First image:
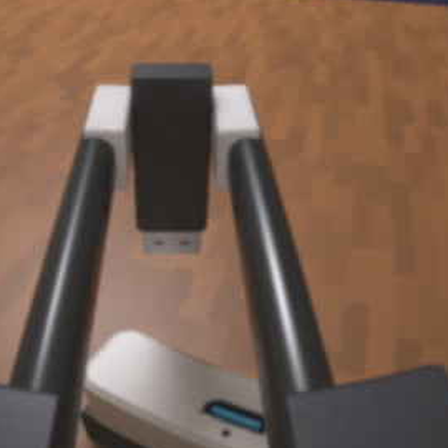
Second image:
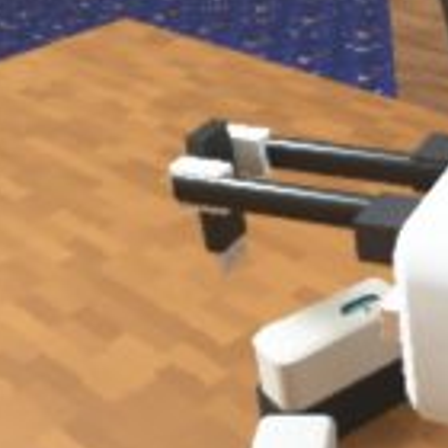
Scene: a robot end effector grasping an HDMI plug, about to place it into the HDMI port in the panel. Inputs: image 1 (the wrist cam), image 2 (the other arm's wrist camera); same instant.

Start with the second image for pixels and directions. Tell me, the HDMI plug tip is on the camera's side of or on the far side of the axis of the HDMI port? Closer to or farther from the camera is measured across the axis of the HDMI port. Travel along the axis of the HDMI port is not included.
far side
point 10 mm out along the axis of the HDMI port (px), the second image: (356, 279)
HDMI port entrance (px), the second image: (359, 303)
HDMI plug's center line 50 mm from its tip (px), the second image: (206, 130)
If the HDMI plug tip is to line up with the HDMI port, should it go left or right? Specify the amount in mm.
right, 40.4 mm
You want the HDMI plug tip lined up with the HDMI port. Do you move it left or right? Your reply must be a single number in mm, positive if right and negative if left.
+40.4
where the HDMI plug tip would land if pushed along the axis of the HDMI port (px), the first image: (171, 291)
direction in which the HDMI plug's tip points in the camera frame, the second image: [0.07, 0.89, 0.45]
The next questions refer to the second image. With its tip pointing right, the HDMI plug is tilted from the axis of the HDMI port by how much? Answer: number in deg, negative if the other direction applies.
0
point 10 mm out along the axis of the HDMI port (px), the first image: (241, 397)
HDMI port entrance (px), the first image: (236, 415)
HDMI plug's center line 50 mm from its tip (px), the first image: (171, 71)
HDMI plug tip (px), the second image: (231, 263)
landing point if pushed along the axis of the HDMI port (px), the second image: (239, 306)
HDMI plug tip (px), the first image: (171, 248)
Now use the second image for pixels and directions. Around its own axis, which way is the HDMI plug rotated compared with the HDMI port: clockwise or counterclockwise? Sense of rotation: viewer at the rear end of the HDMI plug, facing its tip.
counterclockwise
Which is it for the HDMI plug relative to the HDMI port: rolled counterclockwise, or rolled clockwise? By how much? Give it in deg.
counterclockwise, 30°
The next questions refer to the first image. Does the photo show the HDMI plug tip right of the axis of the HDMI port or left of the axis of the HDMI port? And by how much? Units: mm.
left, 17.7 mm
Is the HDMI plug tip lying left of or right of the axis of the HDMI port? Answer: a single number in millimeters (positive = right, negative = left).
-17.7
